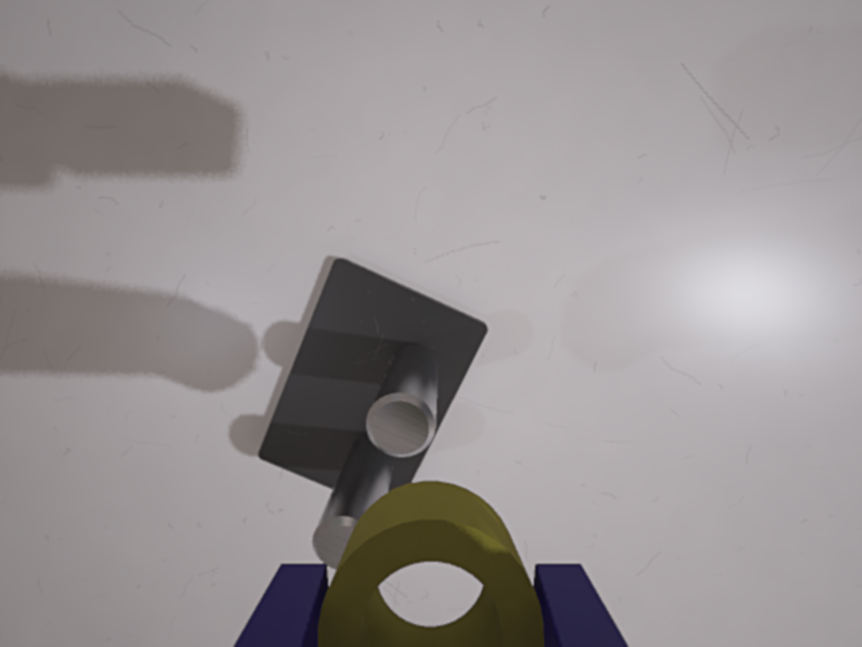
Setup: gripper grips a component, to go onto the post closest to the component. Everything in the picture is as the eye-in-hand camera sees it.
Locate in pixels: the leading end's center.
(430, 568)

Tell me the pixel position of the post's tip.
(400, 428)

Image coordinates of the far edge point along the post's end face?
(397, 454)

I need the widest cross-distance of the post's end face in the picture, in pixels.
58

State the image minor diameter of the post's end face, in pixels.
53

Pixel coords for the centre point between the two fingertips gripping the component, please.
(430, 610)

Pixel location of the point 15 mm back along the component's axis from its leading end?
(430, 613)

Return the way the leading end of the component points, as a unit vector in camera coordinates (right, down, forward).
[-0.01, 0.07, 1.00]

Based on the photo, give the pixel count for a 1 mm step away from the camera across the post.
2.8

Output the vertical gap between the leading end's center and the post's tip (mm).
45

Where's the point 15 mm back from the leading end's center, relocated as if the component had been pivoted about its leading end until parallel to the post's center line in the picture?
(427, 634)

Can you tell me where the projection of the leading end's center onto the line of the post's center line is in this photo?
(378, 525)

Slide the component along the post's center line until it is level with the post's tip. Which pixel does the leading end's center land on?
(435, 458)

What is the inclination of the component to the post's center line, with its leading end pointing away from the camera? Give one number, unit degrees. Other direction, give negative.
17

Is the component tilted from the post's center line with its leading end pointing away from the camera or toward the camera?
Away

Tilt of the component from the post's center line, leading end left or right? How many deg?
0 degrees

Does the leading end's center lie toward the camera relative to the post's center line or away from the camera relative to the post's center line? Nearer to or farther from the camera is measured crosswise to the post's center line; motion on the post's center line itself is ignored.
Away

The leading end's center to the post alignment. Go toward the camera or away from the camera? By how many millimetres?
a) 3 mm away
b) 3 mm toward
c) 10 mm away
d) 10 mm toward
d
